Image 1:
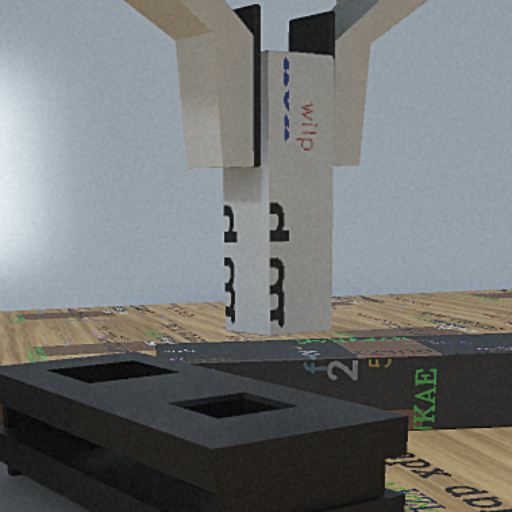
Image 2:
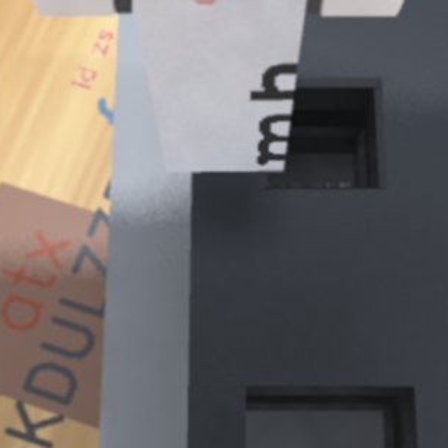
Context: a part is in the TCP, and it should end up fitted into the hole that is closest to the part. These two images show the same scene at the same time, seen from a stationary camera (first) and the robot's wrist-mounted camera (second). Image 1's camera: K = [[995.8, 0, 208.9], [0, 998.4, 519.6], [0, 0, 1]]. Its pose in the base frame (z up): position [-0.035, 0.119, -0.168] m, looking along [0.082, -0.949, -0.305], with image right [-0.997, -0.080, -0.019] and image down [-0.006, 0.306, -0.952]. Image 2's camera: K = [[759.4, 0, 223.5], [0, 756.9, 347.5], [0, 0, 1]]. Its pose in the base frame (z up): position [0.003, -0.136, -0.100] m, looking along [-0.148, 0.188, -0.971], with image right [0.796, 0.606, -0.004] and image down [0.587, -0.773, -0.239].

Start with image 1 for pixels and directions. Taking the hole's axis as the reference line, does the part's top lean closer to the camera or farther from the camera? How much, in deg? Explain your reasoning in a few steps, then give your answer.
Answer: Tip at [278, 330]
50 mm back along its center line: [276, 70]
If it were straight, that would be at [278, 69]
The difference has a component of 0.9 px farther from the camera
At about 0.65 px/mm, that's 0.9 / 0.65 = 1.4 mm
Its top leans asin(1.4 / 50) = 2° that way, so its tip points closer to the camera
Answer: farther, 2°
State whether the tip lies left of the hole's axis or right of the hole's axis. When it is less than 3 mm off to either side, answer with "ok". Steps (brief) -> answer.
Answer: Tip at [278, 330], hole at [232, 404]
Gap along the axis ≈ 12.9 mm
Pushed straight in, it lands at [278, 392]
Its miss has a component of 45.9 px right
Scale that way ≈ 4.84 px/mm
Offset = 45.9 / 4.84 = 9.5 mm
Answer: right
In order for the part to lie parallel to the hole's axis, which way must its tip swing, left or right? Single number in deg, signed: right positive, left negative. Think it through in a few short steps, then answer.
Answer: Tip at [278, 330]
50 mm back along its center line: [276, 70]
If it were straight, that would be at [278, 69]
The difference has a component of 1.4 px left
At about 5.16 px/mm, that's 1.4 / 5.16 = 0.3 mm
Its top leans asin(0.3 / 50) = 0° that way
Answer: 0
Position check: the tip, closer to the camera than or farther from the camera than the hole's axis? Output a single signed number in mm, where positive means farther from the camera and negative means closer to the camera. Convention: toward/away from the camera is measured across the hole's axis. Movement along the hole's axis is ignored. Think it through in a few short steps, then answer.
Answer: Image 1: tip at [278, 330], hole at [232, 404]
Image 2: tip at [224, 118], hole at [322, 132]
Let g be the gap along the axis, d the offset away from image 1's camera, and s the offset to the right in image 1
s ≈ 9.5 mm
In image 1 it looks 15.1 mm out along the axis: 0.98 g + 0.19 d = 15.1
In image 2 it looks -1.0 mm out along the axis: 0.51 g - 0.8 d + 0.31 s = -1.0
Solving: g = 12.9 mm, d = 13.1 mm
Answer: 13.1
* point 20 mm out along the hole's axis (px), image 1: [230, 302]
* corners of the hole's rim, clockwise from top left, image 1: [173, 403], [243, 393], [292, 406], [219, 417]
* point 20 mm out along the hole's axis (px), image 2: [341, 53]
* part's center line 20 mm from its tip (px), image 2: [221, 28]
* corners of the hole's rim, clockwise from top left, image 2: [266, 83], [375, 83], [380, 183], [267, 182]
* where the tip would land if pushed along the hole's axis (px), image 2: [224, 163]
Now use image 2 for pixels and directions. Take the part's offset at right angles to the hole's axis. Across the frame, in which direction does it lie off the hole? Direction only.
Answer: left
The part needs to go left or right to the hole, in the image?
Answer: Right
